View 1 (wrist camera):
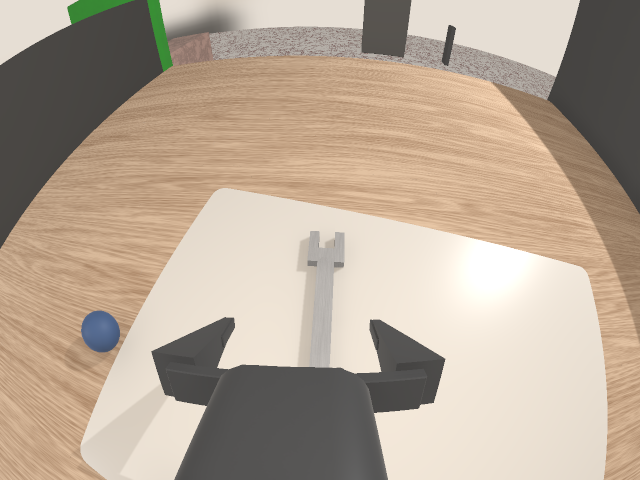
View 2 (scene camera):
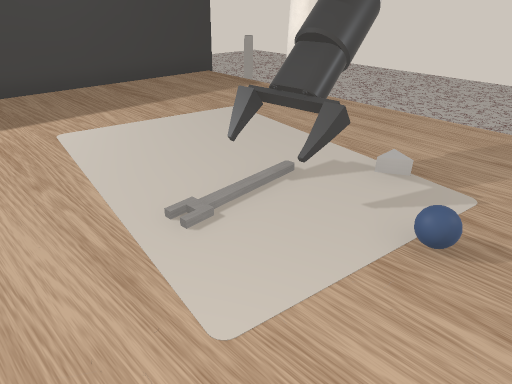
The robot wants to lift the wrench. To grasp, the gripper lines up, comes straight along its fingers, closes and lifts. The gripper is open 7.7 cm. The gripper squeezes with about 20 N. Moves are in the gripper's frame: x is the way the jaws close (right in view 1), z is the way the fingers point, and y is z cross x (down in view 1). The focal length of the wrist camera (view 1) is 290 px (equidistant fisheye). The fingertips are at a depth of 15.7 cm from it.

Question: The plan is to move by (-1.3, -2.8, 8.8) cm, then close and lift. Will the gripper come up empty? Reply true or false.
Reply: true
